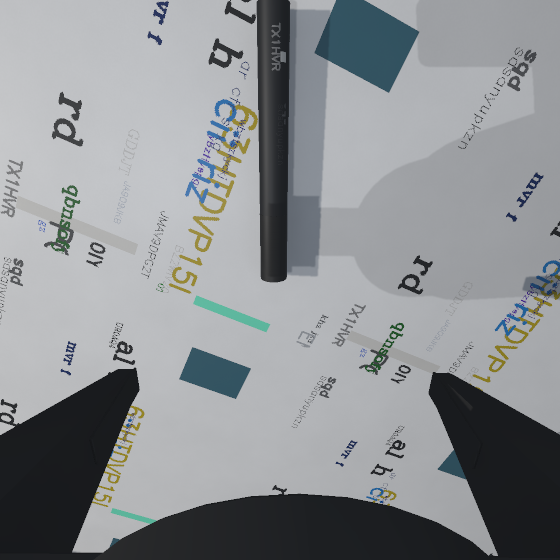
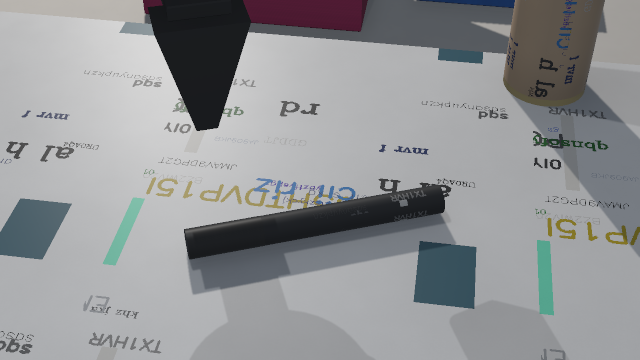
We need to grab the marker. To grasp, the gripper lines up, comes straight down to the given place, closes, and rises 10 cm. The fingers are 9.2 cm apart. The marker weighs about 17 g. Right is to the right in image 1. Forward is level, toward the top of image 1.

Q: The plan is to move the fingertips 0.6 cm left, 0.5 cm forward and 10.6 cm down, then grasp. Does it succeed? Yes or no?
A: No

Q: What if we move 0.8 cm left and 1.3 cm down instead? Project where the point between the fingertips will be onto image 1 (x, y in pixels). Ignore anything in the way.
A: [260, 357]

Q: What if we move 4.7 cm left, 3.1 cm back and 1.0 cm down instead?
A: [157, 431]

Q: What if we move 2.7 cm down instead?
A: [283, 335]

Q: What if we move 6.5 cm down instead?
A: [282, 295]

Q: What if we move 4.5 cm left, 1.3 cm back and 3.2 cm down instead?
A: [175, 356]

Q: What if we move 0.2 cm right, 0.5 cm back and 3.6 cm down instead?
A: [287, 335]

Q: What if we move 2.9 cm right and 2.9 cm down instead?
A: [357, 333]

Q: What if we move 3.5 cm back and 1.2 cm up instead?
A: [284, 493]
